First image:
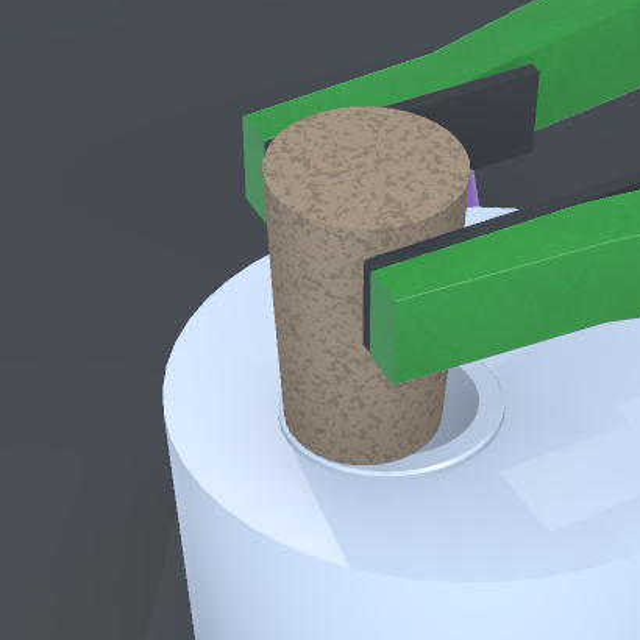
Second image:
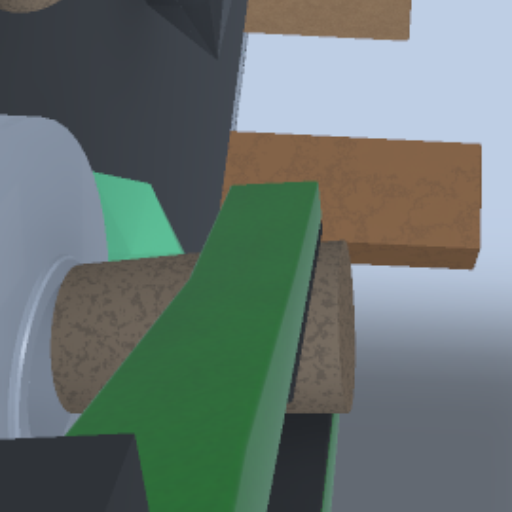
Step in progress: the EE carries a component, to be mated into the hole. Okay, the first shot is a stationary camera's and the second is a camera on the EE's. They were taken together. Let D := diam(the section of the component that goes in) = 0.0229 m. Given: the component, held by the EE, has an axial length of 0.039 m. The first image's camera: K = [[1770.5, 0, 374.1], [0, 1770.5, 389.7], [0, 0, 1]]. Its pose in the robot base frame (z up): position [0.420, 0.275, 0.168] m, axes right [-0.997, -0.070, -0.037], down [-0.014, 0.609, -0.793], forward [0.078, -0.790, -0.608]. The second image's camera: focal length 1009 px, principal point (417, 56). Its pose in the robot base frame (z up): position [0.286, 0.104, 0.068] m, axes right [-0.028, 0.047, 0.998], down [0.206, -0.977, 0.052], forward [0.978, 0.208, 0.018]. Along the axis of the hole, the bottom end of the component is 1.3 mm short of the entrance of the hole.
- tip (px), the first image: (363, 408)
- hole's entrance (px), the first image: (391, 400)
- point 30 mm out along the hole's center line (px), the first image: (383, 209)
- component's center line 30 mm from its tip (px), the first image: (365, 228)
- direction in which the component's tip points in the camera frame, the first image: [-0.01, 0.73, 0.68]
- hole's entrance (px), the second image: (58, 364)
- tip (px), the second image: (78, 337)
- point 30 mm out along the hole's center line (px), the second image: (270, 374)
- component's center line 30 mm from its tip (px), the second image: (282, 327)
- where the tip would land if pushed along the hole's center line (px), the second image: (69, 337)
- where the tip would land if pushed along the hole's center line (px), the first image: (363, 416)
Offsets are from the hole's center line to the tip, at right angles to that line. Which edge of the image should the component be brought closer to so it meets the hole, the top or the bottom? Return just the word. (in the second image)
bottom
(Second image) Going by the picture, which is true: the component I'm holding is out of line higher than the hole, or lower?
higher
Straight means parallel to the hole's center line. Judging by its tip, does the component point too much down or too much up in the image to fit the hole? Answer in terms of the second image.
down
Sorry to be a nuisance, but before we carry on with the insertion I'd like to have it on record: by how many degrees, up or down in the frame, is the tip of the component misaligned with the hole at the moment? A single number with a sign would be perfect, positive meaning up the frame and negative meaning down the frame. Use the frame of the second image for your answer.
-5°
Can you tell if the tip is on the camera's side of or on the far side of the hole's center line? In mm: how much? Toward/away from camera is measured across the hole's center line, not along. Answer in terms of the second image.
far side, 3.1 mm
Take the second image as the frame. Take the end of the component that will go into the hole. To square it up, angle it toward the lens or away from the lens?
Toward the lens
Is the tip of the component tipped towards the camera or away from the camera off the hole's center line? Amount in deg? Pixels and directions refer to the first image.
away, 6 degrees
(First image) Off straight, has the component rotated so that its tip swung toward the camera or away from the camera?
Away from the camera
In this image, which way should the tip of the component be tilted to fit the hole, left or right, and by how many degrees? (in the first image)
Right, 3 degrees
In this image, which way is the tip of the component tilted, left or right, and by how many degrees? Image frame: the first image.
Left, 3 degrees
